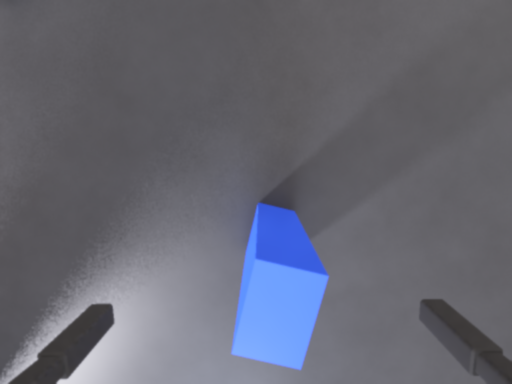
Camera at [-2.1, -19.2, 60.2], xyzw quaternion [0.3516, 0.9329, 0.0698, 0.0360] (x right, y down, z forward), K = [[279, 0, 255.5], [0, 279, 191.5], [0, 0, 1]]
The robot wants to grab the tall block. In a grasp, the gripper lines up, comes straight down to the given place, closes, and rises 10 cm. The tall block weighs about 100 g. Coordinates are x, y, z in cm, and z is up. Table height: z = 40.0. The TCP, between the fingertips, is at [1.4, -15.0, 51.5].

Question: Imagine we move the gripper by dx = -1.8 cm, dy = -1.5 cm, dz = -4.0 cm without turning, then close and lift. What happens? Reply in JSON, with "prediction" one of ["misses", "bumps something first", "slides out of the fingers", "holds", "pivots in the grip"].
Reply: {"prediction": "misses"}

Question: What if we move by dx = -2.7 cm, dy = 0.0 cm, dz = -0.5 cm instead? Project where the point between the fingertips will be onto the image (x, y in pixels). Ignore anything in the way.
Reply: [324, 255]

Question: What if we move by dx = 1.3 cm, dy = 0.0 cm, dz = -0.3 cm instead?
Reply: [235, 329]

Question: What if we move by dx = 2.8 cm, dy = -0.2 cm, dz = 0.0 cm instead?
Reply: [200, 356]

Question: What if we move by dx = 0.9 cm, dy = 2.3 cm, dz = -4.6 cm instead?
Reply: [281, 301]

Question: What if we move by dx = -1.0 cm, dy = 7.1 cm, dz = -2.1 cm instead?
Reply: [390, 383]

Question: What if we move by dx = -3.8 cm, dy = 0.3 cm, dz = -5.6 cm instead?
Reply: [321, 208]

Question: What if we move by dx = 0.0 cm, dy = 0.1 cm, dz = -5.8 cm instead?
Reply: [264, 250]
